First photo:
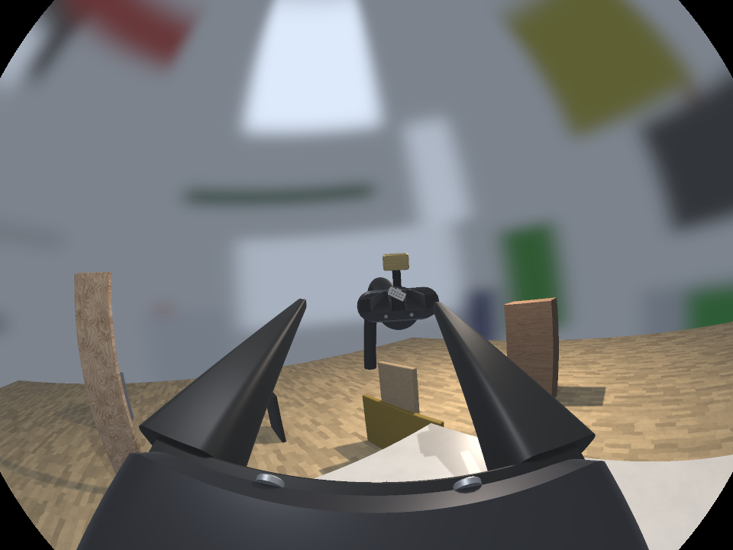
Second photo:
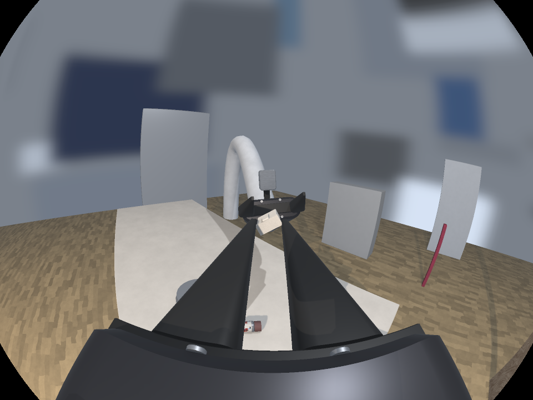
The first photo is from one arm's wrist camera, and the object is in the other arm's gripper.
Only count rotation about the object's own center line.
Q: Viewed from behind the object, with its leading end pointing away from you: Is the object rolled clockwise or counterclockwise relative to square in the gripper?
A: counterclockwise
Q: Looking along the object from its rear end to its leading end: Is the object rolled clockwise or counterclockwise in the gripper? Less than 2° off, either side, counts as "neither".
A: counterclockwise
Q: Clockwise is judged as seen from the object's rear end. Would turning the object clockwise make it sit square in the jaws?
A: yes
